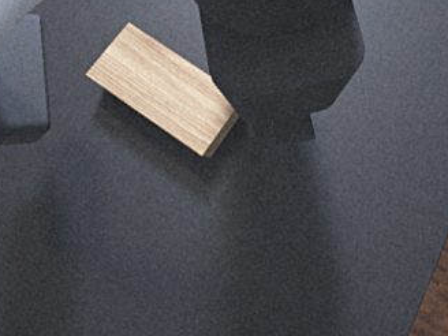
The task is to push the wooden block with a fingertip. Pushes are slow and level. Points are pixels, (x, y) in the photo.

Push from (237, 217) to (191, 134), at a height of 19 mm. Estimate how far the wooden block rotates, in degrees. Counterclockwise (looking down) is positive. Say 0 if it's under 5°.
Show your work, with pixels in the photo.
In the photo, it goes mostly up.
The center of mass is at (170, 90). Projected to the push's height, it's at (166, 88).
The push's line passes through the center of mass.
Pushing up, through the center of mass, slides it with almost no turn.
Answer: 0
